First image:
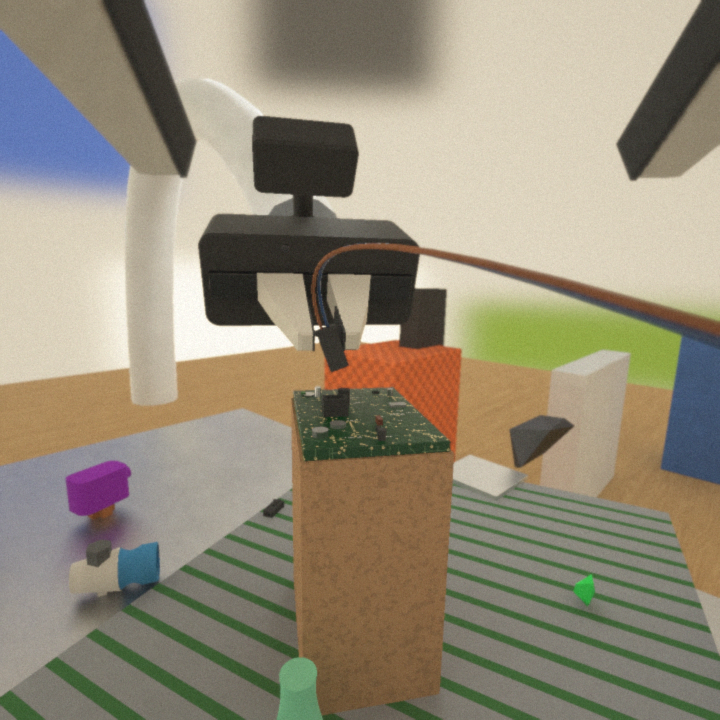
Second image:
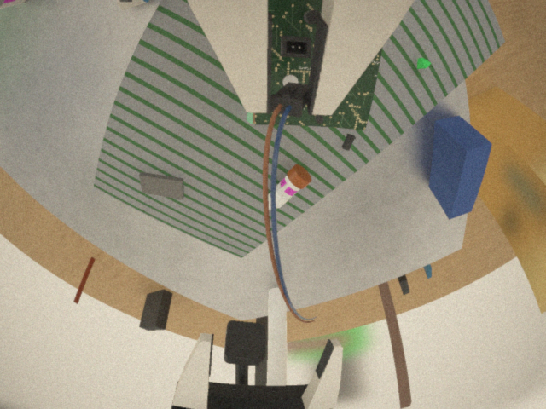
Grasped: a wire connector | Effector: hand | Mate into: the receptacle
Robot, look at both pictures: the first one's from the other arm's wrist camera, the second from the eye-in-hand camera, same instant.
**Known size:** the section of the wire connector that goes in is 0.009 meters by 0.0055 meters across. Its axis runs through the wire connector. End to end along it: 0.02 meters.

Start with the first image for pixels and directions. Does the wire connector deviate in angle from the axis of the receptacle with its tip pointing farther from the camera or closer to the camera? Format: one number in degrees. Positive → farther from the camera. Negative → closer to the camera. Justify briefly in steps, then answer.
If it were straight, the wire connector would be seen about 78° from end-on
It's seen about 75° from end-on
Its rear end leans 78 - 75 = 3° closer to the camera, so its tip points farther from the camera
So: 3
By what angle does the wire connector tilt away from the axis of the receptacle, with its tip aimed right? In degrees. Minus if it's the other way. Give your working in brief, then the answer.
Tip at (339, 368)
20 mm back along its center line: (324, 328)
If it were straight, that would be at (339, 325)
The difference has a component of 14.7 px left
At about 2.18 px/mm, that's 14.7 / 2.18 = 6.7 mm
Its rear end leans asin(6.7 / 20) = 20° that way, so its tip points right
So: 20
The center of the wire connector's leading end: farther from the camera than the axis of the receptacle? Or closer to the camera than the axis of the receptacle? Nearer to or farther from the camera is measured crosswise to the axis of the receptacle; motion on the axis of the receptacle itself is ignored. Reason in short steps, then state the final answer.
Tip at (339, 368), receptacle at (335, 396)
Gap along the axis ≈ 18.3 mm
Pushed straight in, it lands at (339, 405)
Its miss has a component of 8.7 px closer to the camera
Scale that way ≈ 0.58 px/mm
Offset = 8.7 / 0.58 = 15.0 mm
So: closer
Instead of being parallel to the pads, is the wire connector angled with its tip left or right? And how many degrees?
20° right
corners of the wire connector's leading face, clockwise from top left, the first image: (329, 370), (347, 363), (349, 366), (331, 373)
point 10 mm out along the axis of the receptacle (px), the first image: (335, 377)
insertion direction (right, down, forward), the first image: [-0.02, 0.98, 0.19]
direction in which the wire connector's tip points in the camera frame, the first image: [0.32, 0.91, 0.27]
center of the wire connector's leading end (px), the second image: (299, 89)
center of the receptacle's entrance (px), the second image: (296, 47)
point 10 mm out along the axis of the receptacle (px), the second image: (299, 50)
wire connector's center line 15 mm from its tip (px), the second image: (289, 101)
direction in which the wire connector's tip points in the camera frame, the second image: [0.35, -0.68, 0.65]
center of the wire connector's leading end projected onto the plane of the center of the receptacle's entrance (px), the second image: (294, 78)
